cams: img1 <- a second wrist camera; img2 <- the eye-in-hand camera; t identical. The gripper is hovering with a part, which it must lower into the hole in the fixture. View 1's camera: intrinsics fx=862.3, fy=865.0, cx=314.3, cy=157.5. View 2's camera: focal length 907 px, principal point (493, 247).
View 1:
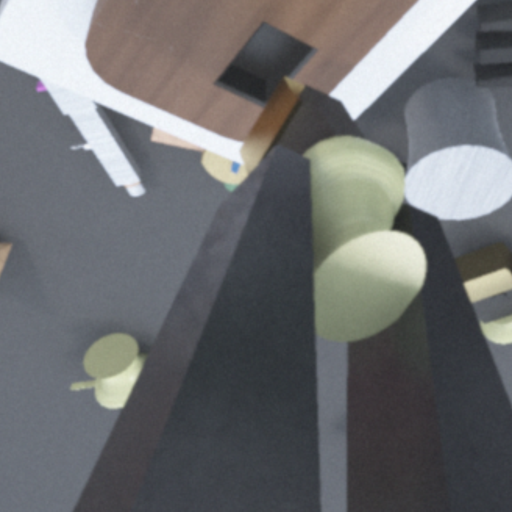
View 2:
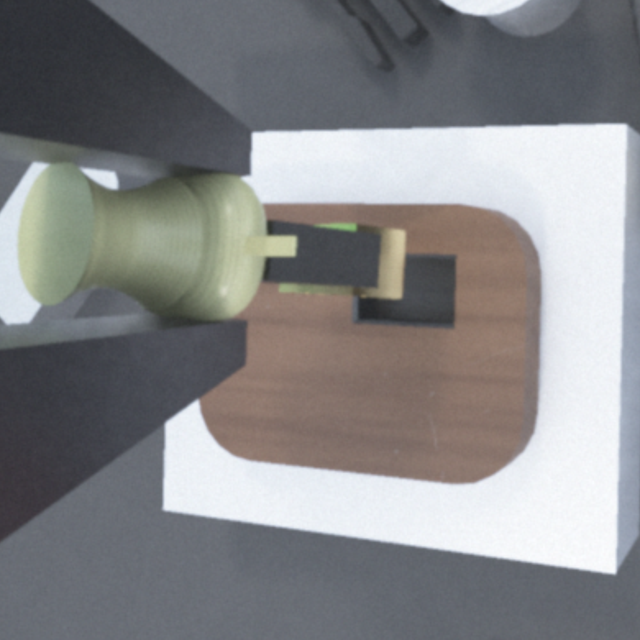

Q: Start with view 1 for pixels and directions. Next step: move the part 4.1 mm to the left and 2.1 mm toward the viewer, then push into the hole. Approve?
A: No. Tilt the part's rear end 14° to the left and 17° away from the viewer, pivoting on its tip. Then make that move, and guide it straight in.

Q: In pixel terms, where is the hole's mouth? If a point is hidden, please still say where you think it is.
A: (264, 67)

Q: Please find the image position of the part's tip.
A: (283, 122)

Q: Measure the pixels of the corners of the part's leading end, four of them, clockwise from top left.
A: (282, 76), (326, 96), (283, 164), (239, 147)

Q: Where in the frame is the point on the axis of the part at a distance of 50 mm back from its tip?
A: (361, 281)

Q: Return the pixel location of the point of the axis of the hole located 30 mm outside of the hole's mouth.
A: (259, 178)

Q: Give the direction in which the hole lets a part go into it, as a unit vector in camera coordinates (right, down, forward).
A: [0.00, -0.74, 0.67]

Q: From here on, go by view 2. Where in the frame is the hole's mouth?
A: (403, 289)

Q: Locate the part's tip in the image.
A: (368, 264)

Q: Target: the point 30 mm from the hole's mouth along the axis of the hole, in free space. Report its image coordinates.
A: (318, 295)

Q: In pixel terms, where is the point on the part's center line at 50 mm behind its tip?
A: (66, 233)

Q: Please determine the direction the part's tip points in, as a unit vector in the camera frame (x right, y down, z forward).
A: [0.65, 0.09, 0.76]

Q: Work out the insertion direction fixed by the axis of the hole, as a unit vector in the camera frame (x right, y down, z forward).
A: [0.33, 0.02, 0.95]

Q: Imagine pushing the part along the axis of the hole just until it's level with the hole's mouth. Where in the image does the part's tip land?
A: (402, 264)

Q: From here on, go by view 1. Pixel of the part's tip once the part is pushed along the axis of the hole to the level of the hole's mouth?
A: (284, 75)
